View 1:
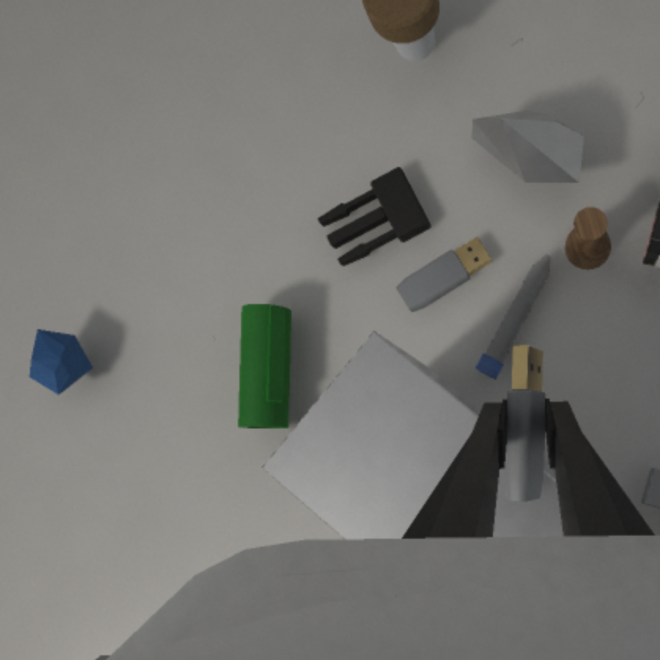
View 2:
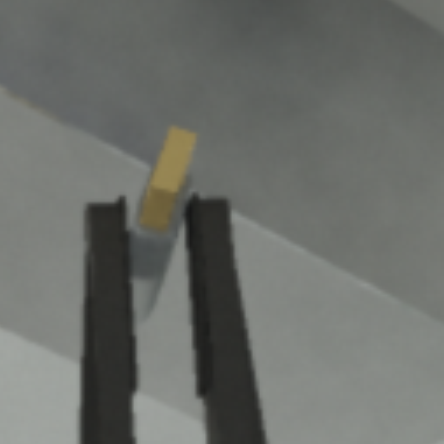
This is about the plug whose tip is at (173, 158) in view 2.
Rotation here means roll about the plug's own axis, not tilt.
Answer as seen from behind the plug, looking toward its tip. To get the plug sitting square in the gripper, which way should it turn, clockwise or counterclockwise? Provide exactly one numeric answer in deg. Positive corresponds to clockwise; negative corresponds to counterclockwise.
22

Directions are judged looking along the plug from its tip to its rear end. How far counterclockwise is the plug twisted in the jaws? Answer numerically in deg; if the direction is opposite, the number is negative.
-22

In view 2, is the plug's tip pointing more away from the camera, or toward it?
toward
